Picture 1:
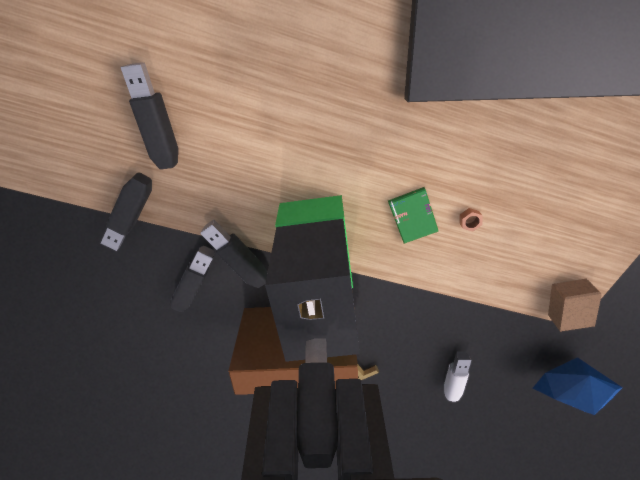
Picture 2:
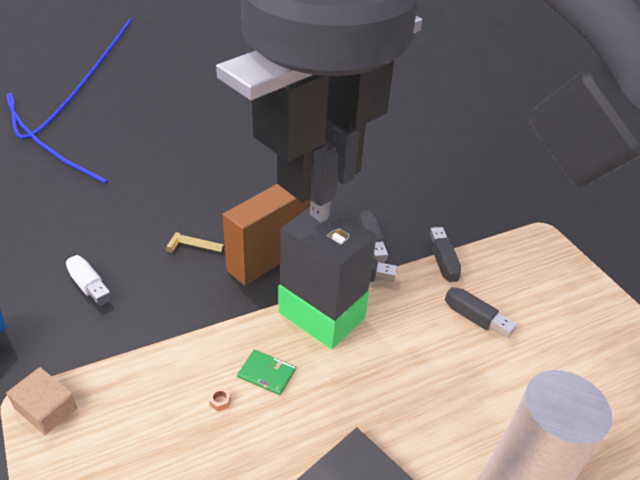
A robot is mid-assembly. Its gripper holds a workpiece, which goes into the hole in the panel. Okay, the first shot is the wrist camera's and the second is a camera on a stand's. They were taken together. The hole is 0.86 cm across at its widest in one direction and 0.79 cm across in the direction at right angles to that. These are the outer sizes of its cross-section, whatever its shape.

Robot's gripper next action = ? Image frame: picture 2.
Turn the workpiece 8° counterclockwise, as seen from its back end. Shift the workpiece 10 mm right and 7 mm toward the camera. Then slide it straight in.
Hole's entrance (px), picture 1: [310, 309]
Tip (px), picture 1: [316, 346]
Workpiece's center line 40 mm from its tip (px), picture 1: [317, 454]
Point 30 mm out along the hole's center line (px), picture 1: [308, 377]
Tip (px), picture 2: [320, 215]
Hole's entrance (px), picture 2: [339, 235]
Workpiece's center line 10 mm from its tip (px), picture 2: [321, 200]
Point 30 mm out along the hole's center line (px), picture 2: [343, 188]
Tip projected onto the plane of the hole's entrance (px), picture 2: [320, 224]
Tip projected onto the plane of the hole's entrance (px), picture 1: [316, 334]
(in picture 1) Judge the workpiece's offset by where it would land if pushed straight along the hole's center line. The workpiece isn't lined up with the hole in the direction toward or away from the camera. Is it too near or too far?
Too far
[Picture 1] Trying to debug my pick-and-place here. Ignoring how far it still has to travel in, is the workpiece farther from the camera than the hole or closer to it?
Farther
